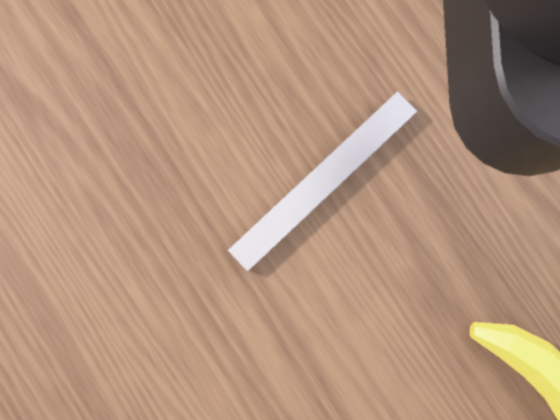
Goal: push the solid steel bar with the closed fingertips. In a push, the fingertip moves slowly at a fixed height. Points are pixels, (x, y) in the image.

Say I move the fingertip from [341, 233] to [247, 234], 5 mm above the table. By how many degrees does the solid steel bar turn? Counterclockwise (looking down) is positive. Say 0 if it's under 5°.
-17
